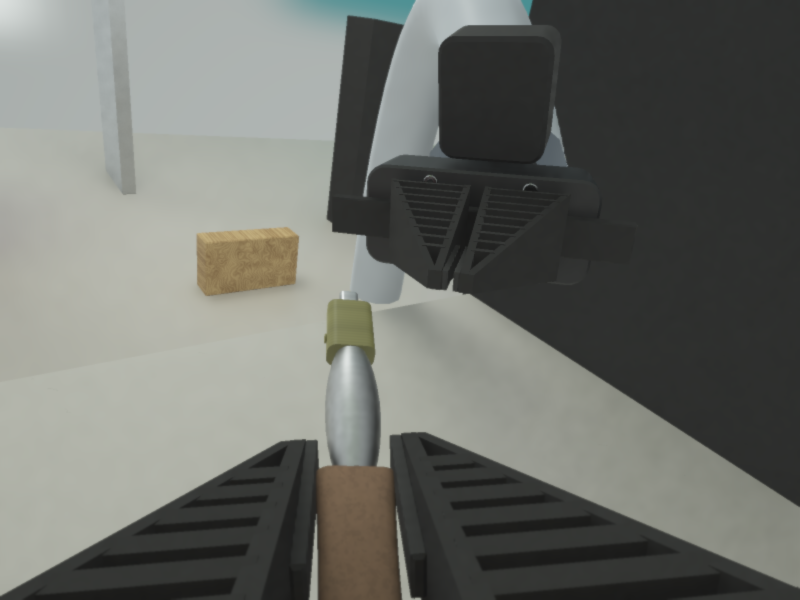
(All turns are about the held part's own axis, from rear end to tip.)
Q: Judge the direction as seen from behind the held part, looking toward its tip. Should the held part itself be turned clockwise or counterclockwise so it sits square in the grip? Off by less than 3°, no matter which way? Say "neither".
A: Counterclockwise
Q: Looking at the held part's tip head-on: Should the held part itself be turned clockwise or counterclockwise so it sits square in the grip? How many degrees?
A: Clockwise, 9°
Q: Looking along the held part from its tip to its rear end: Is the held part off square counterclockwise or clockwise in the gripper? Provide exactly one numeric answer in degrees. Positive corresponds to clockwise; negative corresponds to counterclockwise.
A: -9
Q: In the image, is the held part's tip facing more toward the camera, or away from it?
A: Away
